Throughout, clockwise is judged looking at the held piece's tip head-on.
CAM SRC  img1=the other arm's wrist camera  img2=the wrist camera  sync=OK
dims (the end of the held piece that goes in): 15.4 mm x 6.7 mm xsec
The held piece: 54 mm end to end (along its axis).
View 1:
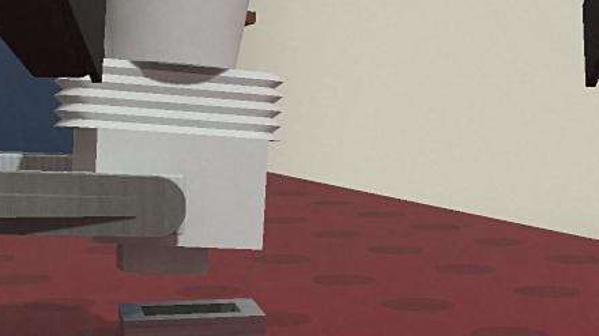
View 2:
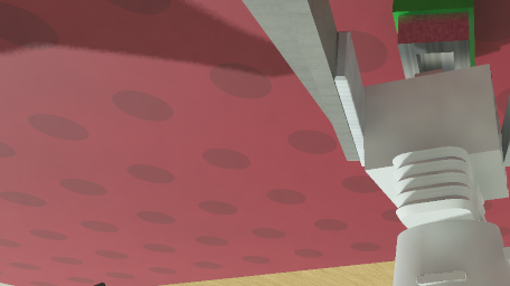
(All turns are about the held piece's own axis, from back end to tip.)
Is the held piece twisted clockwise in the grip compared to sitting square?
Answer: Yes

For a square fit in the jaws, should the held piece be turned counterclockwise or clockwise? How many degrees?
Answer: Counterclockwise, 11°
